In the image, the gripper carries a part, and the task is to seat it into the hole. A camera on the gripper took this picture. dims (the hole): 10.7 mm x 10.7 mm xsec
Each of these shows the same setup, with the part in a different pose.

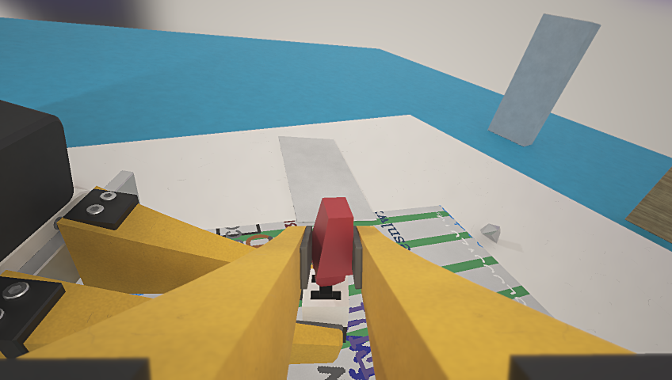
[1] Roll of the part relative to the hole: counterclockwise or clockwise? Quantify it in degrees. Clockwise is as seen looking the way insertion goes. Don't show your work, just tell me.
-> counterclockwise, 11.6 degrees
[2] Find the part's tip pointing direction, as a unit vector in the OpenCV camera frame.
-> [-0.12, 0.82, 0.55]

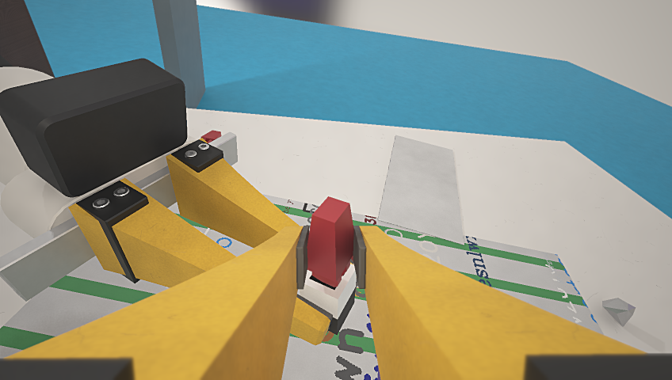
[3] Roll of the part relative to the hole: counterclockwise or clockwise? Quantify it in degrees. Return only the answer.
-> counterclockwise, 0.2 degrees
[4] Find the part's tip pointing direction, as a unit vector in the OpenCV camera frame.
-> [-0.01, 0.80, 0.59]

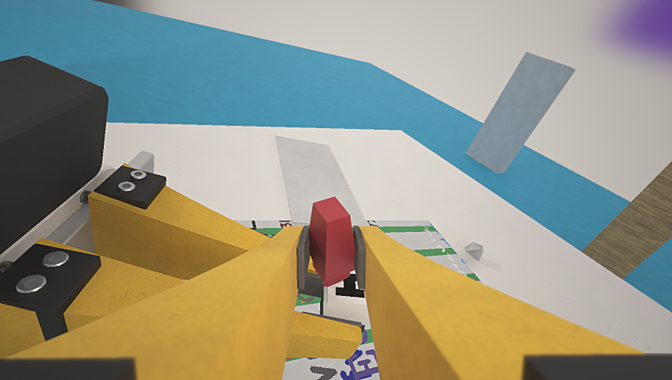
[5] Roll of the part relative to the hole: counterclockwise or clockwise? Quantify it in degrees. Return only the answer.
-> counterclockwise, 25.8 degrees
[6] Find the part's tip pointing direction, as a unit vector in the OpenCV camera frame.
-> [-0.01, 0.80, 0.59]

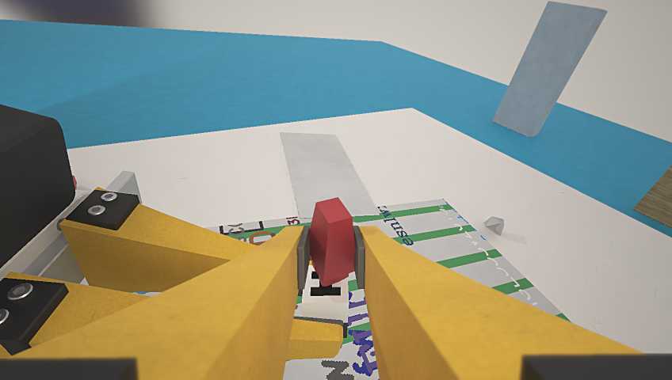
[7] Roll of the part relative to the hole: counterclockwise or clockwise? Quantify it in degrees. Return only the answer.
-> counterclockwise, 23.5 degrees
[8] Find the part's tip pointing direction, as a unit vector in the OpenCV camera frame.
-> [-0.05, 0.80, 0.60]

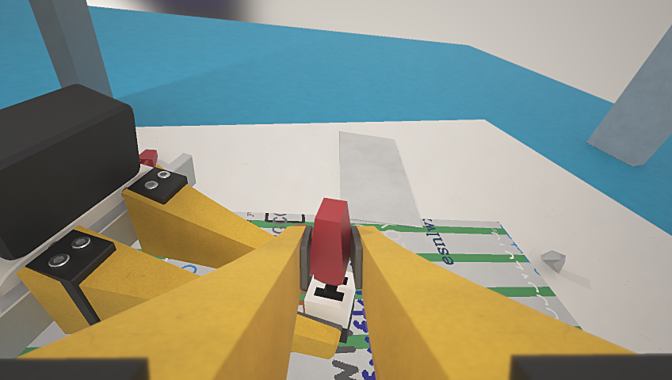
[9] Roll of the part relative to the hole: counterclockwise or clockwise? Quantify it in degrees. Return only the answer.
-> 0.0 degrees
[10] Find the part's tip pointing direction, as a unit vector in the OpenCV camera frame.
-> [-0.01, 0.80, 0.60]

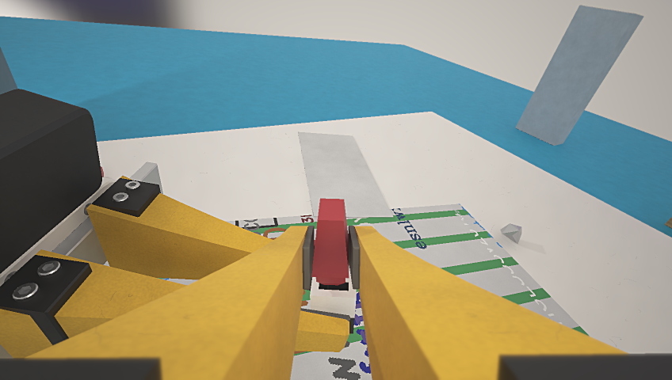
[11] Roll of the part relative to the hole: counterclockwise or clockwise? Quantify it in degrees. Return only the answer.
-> counterclockwise, 1.1 degrees
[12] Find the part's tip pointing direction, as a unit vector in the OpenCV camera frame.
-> [-0.01, 0.80, 0.60]

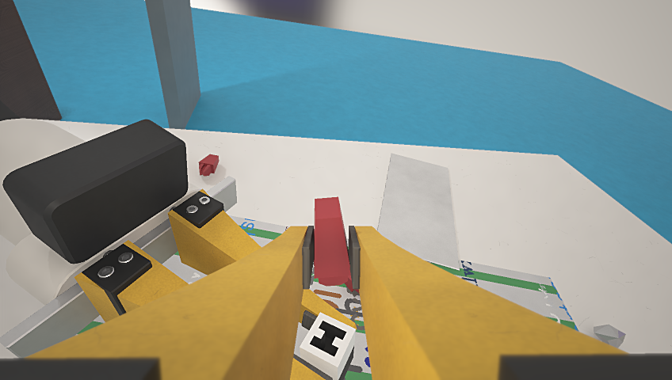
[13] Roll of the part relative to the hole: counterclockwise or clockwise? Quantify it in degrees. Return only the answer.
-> counterclockwise, 30.5 degrees
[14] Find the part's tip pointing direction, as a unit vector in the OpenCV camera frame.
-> [0.05, 0.82, 0.57]
